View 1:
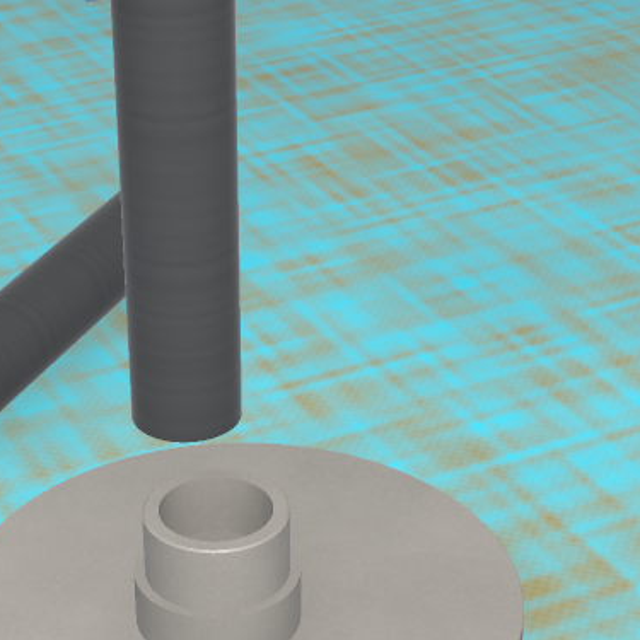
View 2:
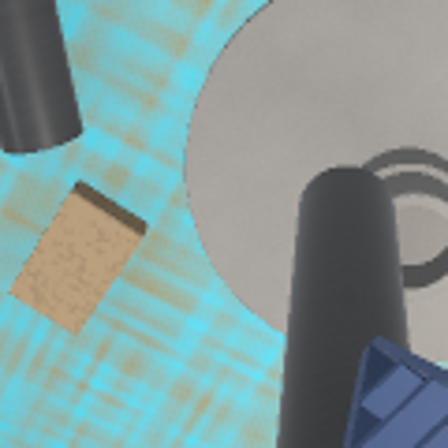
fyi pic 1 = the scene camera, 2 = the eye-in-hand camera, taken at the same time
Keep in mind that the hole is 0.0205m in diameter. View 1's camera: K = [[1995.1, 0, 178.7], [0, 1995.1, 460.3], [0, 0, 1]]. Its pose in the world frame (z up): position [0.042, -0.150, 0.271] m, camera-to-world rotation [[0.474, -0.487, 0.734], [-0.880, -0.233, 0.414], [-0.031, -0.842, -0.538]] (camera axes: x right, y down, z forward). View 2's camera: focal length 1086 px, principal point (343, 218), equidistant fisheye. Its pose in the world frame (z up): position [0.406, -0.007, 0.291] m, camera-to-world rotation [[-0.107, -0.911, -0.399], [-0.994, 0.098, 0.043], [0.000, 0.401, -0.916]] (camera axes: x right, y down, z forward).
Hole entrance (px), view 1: (215, 508)
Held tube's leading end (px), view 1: (186, 413)
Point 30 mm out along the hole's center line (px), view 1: (212, 362)
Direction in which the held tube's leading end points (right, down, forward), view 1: [0.03, 0.84, 0.54]
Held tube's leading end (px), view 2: (346, 210)
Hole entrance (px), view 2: (412, 248)
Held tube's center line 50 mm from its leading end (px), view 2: (347, 328)
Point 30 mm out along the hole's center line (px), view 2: (421, 312)
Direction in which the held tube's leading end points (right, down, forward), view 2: [0.00, -0.40, 0.92]
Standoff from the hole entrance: 0.009 m
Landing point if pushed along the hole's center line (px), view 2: (346, 195)
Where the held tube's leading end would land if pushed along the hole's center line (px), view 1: (188, 452)
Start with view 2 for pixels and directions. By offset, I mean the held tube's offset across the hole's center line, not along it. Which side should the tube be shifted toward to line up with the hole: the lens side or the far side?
the far side
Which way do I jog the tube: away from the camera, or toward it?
away
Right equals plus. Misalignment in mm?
-14 mm
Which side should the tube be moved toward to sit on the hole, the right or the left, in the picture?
right
